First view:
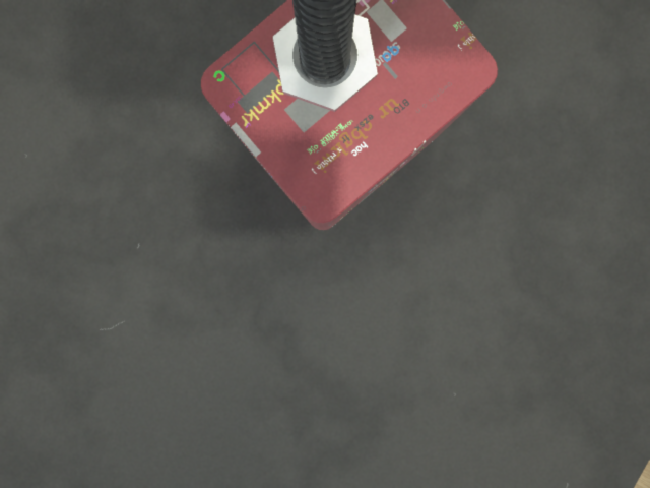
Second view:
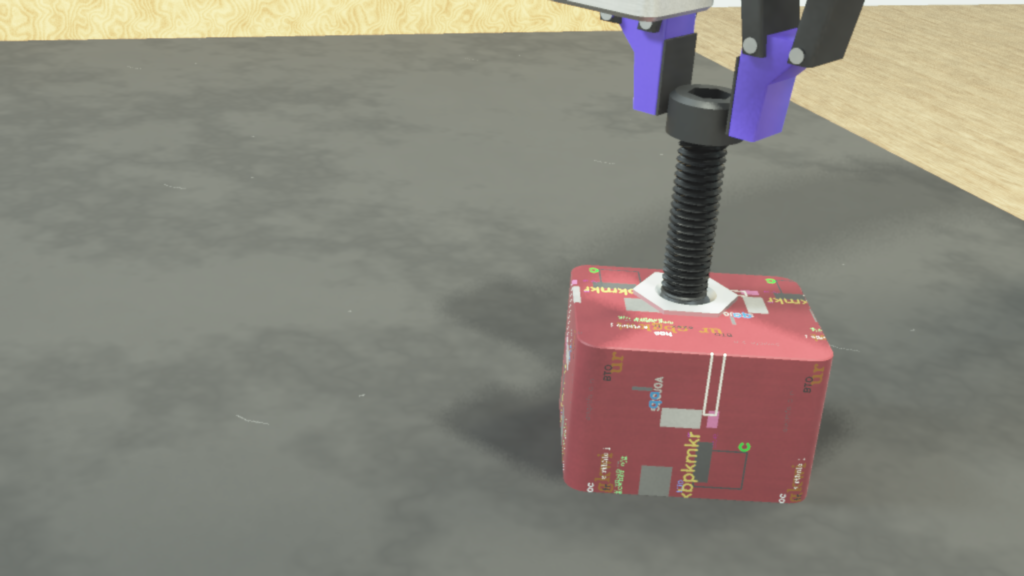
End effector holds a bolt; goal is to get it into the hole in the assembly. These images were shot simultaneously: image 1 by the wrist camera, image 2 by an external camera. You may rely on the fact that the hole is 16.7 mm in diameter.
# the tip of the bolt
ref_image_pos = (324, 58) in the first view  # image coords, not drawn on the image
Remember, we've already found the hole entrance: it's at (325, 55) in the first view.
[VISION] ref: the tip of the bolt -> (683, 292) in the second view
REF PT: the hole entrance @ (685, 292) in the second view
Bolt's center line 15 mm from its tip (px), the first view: (324, 25)
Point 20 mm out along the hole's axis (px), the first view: (325, 7)
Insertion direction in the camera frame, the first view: [0.00, 0.00, 1.00]
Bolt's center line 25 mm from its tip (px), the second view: (692, 222)
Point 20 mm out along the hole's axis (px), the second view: (693, 236)
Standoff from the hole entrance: 0 mm
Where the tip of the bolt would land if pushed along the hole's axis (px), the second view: (683, 293)
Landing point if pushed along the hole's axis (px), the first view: (324, 58)
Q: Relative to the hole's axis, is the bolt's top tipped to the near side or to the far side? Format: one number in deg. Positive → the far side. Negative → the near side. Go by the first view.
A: 0
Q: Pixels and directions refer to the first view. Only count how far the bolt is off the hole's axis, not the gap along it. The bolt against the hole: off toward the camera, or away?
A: toward the camera
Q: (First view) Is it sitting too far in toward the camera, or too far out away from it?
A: Too far in toward the camera
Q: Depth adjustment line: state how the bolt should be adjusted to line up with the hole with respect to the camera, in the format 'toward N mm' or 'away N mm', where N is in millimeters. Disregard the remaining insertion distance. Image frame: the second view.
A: away 1 mm
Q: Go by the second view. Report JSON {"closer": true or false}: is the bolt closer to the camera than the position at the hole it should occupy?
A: {"closer": true}
